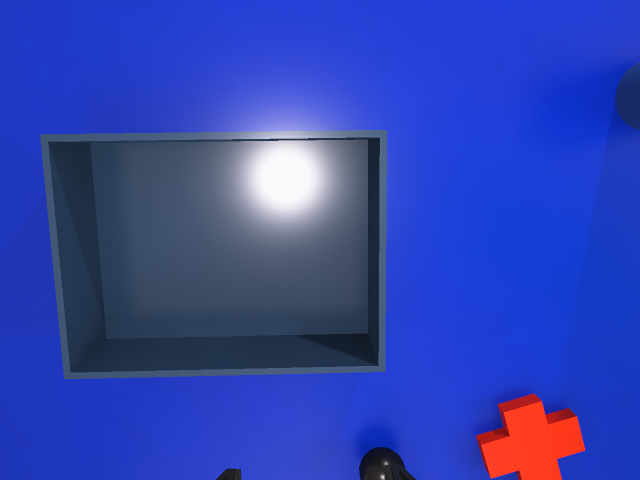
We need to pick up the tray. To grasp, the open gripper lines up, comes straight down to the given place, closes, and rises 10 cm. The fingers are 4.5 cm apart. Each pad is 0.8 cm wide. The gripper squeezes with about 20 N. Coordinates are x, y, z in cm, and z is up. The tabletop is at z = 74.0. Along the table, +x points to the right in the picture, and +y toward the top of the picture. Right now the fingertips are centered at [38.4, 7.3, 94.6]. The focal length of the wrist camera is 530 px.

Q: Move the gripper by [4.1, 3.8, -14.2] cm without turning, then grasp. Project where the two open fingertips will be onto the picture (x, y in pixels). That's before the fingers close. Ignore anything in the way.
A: [342, 264] and [420, 262]

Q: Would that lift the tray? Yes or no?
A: No
